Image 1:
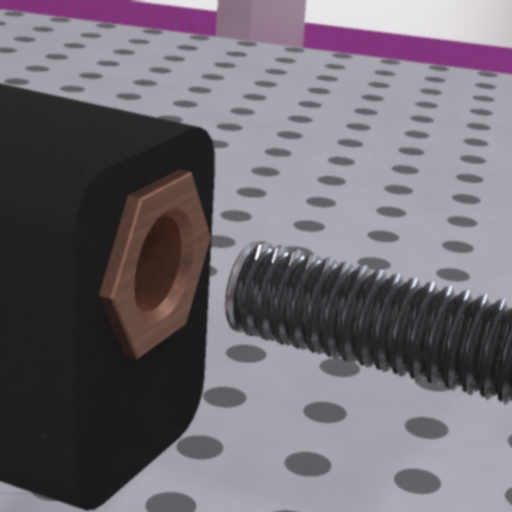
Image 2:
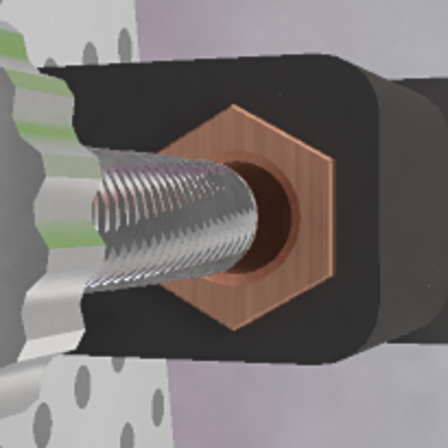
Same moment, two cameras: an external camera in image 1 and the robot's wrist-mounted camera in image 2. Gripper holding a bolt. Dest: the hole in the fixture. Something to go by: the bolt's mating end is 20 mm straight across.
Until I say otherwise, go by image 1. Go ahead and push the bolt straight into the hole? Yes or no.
Yes. It's lined up and straight, so guide it straight in.
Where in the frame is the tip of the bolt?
[245, 285]
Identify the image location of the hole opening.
[165, 265]
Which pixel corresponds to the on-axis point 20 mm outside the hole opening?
[251, 288]
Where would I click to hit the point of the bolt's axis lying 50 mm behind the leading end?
[478, 345]
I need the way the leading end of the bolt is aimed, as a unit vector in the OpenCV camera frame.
[-0.92, -0.25, 0.30]
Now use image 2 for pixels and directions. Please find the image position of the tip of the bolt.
[202, 217]
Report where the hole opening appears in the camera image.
[232, 217]
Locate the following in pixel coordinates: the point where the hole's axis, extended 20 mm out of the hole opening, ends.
[198, 217]
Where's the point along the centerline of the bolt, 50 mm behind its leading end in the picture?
[92, 219]
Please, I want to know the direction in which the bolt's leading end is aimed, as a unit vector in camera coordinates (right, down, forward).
[0.43, -0.01, 0.90]
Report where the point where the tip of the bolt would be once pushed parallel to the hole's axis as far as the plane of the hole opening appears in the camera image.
[234, 217]
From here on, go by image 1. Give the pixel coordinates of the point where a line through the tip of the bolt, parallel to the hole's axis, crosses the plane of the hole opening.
[165, 264]
